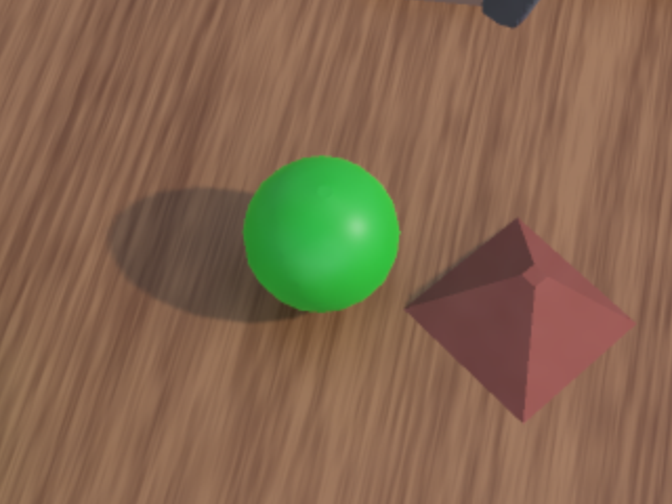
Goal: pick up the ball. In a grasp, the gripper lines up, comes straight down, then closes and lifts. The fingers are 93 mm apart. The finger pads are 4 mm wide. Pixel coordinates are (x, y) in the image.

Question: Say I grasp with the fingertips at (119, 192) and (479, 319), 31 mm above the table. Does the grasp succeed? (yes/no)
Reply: no
